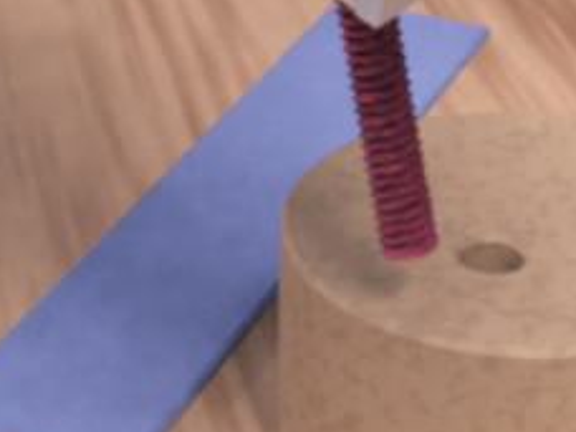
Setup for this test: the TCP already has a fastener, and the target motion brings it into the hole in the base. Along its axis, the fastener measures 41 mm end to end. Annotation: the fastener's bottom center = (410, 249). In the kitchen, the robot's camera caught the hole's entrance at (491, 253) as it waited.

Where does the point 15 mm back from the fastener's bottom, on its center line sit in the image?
(383, 103)
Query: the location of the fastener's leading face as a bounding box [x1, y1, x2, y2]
[381, 238, 439, 261]
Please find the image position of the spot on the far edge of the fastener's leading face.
(412, 239)
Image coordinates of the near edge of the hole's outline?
(491, 270)
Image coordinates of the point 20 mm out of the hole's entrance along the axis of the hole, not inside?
(505, 80)
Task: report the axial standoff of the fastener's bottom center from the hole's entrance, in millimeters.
7.3 mm
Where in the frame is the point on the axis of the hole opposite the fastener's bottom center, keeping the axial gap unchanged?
(496, 192)
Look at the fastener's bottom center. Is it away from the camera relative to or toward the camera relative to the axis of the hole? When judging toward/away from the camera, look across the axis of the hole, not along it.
Toward
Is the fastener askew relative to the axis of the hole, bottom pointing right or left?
Right
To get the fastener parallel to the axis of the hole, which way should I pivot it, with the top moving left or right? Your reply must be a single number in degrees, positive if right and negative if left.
13
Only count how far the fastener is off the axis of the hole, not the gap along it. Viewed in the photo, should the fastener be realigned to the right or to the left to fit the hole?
Right
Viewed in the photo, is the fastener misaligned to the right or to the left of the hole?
Left
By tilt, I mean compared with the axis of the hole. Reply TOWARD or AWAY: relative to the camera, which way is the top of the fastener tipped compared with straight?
AWAY
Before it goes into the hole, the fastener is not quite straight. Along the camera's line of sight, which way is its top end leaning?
Away from the camera
